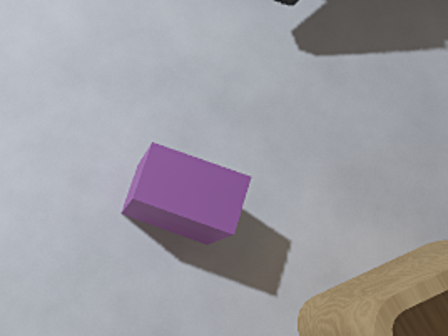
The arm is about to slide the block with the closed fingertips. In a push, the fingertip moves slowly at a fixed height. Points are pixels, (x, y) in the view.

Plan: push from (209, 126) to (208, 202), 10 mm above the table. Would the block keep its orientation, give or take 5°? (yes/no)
no

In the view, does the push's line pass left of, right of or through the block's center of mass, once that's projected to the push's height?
Right of it

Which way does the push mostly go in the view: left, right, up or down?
down
